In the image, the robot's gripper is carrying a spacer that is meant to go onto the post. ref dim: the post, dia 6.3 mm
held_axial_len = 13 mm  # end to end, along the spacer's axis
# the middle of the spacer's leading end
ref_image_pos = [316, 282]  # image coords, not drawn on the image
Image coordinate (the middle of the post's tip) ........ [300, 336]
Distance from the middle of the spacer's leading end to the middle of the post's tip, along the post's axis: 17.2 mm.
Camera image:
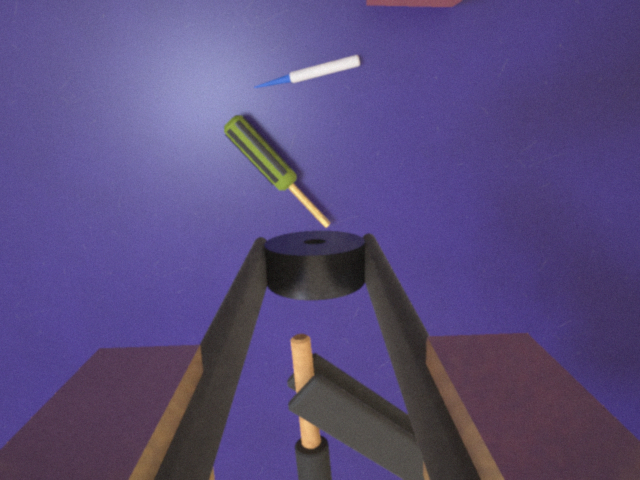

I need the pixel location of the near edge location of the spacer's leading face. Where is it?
[319, 300]
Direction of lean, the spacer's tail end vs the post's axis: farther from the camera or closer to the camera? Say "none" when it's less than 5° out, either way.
none
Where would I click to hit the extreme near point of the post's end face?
[300, 340]
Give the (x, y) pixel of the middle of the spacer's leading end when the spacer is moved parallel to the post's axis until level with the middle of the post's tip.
[320, 332]
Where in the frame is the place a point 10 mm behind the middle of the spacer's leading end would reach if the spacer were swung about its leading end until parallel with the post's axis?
[313, 252]
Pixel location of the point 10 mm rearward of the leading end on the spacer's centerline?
[315, 251]
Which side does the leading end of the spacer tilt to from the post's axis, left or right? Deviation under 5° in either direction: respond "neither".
neither
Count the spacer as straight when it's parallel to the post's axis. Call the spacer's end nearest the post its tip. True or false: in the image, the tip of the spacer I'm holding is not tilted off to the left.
False
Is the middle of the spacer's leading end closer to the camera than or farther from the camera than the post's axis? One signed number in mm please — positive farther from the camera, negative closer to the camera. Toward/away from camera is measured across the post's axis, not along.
2
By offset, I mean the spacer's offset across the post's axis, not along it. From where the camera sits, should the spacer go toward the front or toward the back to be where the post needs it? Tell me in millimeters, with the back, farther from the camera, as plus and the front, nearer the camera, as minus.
-2 mm
